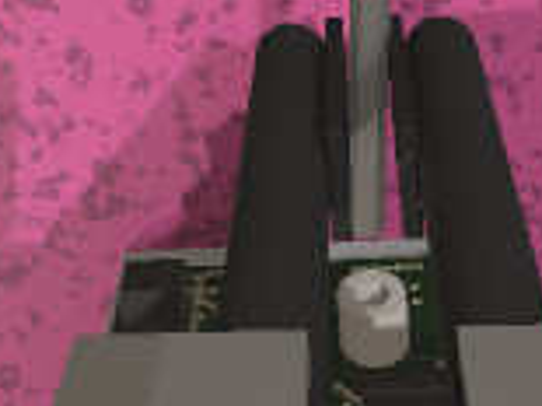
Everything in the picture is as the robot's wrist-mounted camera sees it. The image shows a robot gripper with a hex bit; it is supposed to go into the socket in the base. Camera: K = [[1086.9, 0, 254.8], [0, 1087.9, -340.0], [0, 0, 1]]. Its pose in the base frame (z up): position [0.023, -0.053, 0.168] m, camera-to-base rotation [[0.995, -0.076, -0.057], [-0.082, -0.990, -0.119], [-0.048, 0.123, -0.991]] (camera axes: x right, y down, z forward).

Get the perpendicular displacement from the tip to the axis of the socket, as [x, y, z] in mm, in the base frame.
[0.3, 0.0, -5.1]
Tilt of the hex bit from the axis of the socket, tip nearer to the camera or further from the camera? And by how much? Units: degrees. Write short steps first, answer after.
If it were straight, the hex bit would be seen about 55° from end-on
It's seen about 56° from end-on
Its rear end leans 56 - 55 = 1° further from the camera, so its tip points nearer to the camera
So: Nearer, 1°
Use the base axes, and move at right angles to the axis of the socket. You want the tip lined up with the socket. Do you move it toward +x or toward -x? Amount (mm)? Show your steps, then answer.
Move to the right ≈ 0.2 mm, along [1.00, 0.00, 0.00]
Move further from the camera ≈ 5.1 mm, along [0.00, 0.00, -1.00]
x: 0.2 × 1.0 + 5.1 × 0.0 = 0.2 mm
So: +x, 0.2 mm
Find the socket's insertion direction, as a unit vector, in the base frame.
[0.00, -1.00, 0.00]
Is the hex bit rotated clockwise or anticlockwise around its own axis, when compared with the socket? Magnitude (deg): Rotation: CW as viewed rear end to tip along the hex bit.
Can't tell exactly from this view: probably between 7° clockwise and 24° anticlockwise. I'd look again from closer, or from another side.
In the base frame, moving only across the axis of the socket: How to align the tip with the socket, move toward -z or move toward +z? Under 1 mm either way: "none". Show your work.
Move to the right ≈ 0.2 mm, along [1.00, 0.00, 0.00]
Move further from the camera ≈ 5.1 mm, along [0.00, 0.00, -1.00]
z: 0.2 × 0.0 + 5.1 × -1.0 = -5.1 mm
So: -z
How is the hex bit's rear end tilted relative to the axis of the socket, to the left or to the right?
Right
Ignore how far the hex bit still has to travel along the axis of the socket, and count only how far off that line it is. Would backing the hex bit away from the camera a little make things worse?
No
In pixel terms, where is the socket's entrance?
[371, 293]
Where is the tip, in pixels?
[364, 228]
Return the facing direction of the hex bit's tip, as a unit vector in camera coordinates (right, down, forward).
[-0.01, 0.99, 0.12]
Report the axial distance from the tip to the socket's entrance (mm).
13.5 mm
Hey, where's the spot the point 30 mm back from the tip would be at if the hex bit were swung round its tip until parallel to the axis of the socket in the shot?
[348, 18]
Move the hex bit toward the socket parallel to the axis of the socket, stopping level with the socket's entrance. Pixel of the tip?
[371, 319]
